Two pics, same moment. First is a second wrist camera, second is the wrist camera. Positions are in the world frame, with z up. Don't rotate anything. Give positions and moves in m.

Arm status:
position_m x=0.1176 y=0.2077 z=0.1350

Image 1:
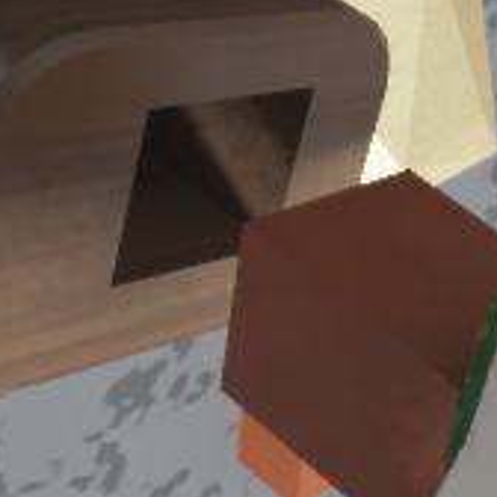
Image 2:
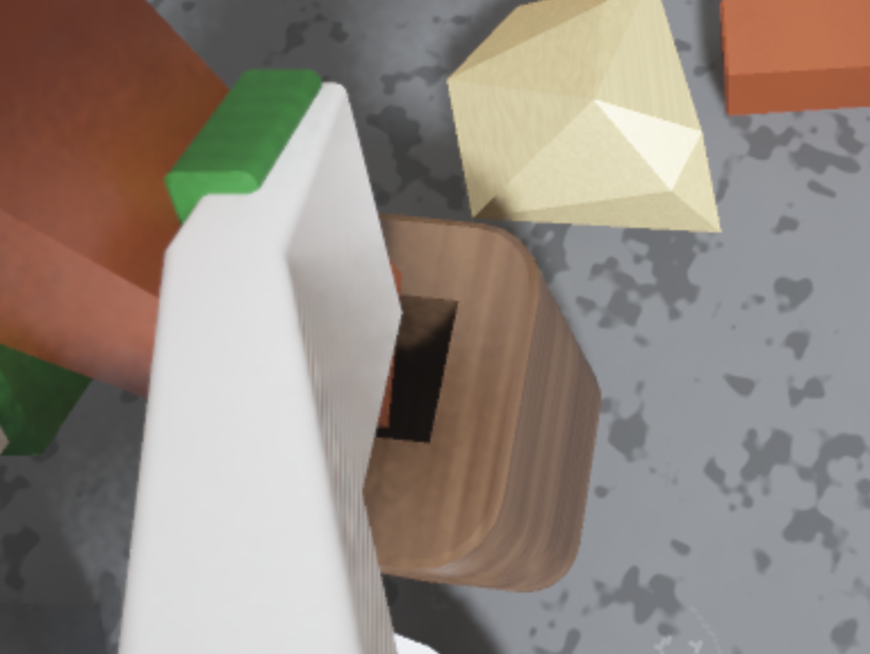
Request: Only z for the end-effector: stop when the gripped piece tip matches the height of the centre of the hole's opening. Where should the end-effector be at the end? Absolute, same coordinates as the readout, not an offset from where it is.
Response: x=0.1176 y=0.2077 z=0.1186
